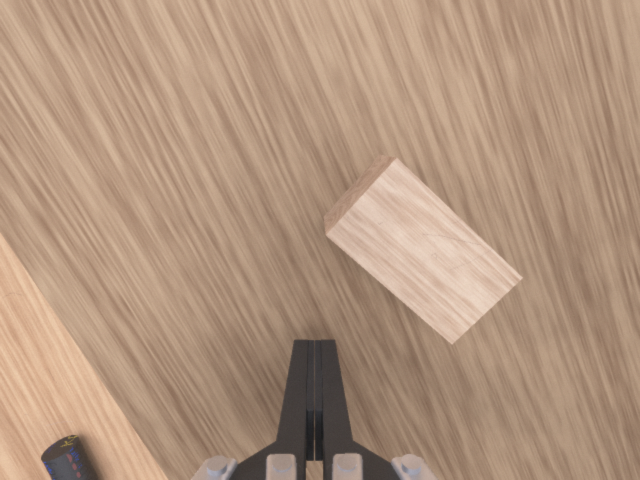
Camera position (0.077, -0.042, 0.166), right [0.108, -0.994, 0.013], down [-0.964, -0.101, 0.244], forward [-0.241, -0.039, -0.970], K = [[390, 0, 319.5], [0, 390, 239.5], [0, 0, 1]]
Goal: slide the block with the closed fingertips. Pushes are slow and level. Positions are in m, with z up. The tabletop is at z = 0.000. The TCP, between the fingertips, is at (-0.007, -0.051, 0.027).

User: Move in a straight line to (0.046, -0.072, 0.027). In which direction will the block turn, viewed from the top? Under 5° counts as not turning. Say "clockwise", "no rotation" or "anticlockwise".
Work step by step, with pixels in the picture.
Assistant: The push goes from (314, 360) to (386, 238).
In the picture, it goes mostly up.
The center of mass is at (413, 244). Projected to the push's height, it's at (420, 251).
The push's line passes left of the center of mass.
Pushing up, left of the center of mass, turns it clockwise.
Answer: clockwise

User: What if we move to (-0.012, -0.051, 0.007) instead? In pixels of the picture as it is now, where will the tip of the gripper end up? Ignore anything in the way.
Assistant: (313, 347)
